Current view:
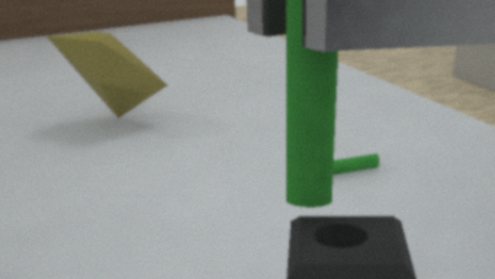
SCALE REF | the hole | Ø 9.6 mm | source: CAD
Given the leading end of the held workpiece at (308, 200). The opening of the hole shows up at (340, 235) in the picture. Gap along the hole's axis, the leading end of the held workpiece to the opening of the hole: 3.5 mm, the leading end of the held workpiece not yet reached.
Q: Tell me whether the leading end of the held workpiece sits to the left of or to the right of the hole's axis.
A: Left
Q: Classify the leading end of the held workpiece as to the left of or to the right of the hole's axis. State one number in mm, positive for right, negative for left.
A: -5.8
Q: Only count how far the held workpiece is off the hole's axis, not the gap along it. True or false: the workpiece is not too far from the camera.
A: False
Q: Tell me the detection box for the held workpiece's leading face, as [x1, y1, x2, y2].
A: [285, 194, 331, 207]
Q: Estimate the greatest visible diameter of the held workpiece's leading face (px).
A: 46 px
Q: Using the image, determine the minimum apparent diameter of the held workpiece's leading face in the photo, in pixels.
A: 13 px
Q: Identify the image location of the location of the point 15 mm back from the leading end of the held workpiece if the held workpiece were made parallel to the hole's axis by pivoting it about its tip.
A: (308, 116)
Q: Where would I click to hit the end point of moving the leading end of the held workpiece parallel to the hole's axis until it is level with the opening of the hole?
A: (308, 218)
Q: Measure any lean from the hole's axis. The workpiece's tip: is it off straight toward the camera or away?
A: Toward, by 8°.
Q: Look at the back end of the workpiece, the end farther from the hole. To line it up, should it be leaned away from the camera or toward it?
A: Toward it
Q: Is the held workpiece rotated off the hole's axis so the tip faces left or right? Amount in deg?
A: Left, 1°
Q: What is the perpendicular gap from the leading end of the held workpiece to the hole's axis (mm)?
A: 9.0 mm
